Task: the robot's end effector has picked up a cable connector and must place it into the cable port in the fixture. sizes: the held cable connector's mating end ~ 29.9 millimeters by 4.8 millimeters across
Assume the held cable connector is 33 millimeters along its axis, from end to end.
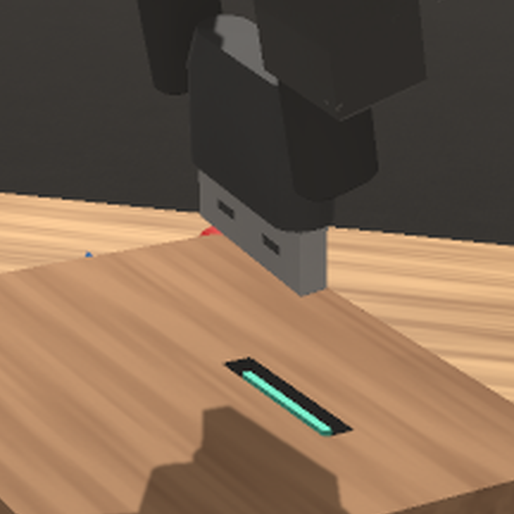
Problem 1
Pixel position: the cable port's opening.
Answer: [286, 395]
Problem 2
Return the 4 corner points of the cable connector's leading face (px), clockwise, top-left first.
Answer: [199, 216], [226, 208], [328, 289], [300, 298]
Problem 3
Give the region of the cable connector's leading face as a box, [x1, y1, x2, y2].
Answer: [199, 208, 328, 298]
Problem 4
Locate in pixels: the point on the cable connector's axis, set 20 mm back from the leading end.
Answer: [260, 132]
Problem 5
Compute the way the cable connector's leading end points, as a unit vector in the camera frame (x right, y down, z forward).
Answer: [0.02, 0.78, 0.62]
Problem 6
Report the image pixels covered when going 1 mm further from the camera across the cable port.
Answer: 2.7
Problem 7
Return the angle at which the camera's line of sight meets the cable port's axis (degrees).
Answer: 65
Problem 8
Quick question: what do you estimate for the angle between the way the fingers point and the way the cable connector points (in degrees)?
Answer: 9
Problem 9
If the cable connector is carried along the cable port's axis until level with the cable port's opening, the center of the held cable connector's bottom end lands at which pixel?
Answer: [257, 378]
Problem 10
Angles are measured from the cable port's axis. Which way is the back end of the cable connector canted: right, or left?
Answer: It's canted left.
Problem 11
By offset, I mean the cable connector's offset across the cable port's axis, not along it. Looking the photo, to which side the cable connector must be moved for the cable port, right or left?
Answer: Right
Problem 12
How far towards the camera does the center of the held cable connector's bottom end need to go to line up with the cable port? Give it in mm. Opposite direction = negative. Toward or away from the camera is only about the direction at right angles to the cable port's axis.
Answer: 6.2
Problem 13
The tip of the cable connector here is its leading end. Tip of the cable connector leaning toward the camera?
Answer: No
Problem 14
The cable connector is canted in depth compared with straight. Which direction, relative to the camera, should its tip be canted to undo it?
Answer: Toward the camera
